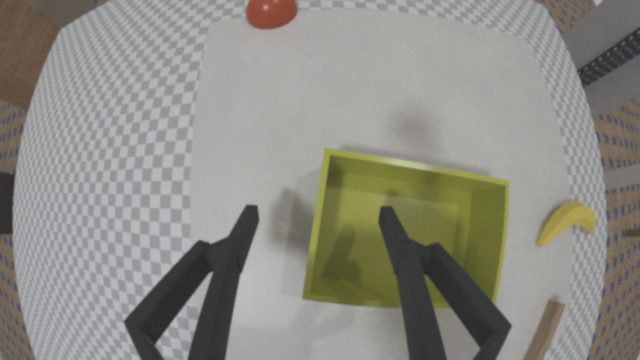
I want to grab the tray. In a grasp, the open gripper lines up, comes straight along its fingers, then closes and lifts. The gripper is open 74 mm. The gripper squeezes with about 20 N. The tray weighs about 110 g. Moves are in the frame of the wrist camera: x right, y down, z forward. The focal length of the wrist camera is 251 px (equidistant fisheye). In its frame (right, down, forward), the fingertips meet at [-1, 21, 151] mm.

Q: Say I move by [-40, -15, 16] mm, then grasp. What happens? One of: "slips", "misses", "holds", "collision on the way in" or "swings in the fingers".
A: collision on the way in
